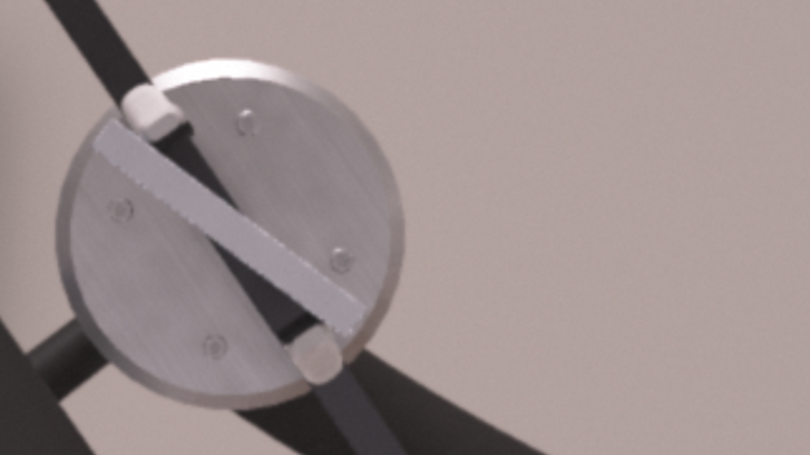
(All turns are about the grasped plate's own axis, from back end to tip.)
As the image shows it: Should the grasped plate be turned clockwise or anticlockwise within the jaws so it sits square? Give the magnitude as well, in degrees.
19° clockwise

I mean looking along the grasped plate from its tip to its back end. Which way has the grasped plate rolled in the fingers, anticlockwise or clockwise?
Anticlockwise
